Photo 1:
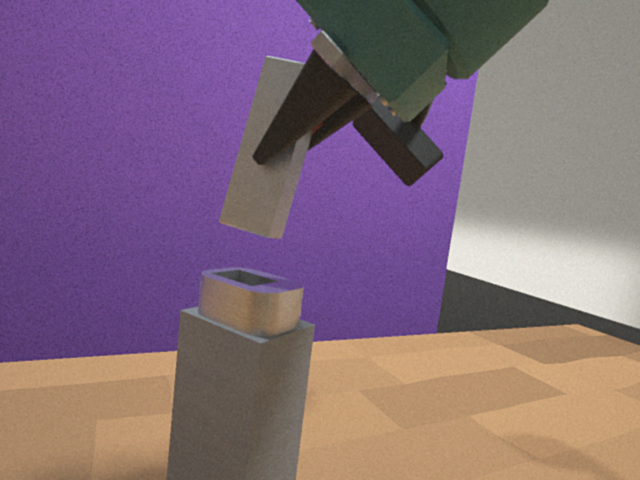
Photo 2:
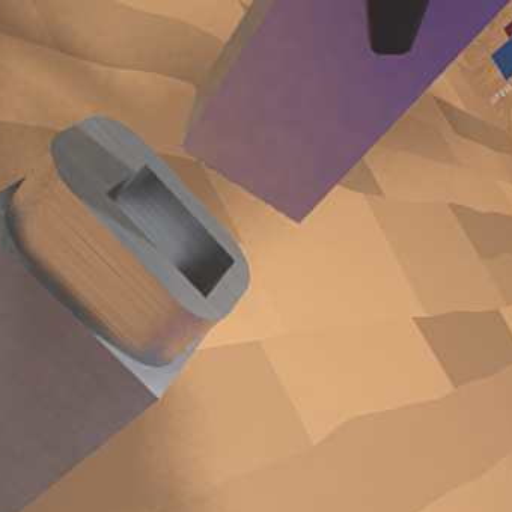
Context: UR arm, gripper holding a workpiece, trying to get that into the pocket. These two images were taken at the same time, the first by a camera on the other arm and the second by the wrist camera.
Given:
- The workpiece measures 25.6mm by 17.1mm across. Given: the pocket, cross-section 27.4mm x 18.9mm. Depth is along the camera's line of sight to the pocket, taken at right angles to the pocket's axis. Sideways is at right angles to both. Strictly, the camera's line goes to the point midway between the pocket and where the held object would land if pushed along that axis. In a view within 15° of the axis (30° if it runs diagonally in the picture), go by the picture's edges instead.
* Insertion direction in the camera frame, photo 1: [-0.12, 0.99, 0.12]
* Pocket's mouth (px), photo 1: [245, 277]
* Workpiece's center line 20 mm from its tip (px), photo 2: [311, 75]
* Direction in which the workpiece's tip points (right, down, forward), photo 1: [-0.28, 0.96, 0.04]
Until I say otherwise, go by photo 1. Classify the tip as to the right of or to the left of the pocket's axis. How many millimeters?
Right, 0.4 mm
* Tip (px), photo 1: [250, 231]
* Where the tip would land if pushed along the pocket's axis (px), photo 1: [246, 276]
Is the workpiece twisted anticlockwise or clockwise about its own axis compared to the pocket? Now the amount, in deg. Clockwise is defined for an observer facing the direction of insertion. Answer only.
Anticlockwise, 19 deg
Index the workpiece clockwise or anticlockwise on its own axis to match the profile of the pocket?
Clockwise
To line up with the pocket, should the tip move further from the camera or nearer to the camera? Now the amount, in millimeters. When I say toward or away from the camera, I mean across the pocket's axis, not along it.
Nearer, 1.3 mm
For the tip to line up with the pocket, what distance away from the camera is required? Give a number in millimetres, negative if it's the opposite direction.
-1.3
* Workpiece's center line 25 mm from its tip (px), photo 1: [265, 180]
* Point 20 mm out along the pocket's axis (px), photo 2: [238, 163]
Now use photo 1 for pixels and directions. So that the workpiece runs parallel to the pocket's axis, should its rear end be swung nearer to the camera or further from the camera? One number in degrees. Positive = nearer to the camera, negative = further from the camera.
3
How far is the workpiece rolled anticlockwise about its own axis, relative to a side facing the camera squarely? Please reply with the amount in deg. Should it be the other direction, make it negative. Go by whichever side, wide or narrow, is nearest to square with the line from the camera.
-23
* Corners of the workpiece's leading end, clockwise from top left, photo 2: [197, 99], [300, 169], [293, 221], [182, 150]
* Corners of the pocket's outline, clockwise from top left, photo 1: [210, 273], [239, 269], [280, 281], [252, 286]
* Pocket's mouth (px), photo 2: [175, 229]
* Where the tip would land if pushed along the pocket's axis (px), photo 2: [174, 233]
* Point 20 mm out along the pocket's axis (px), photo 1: [249, 235]
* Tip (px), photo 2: [245, 160]
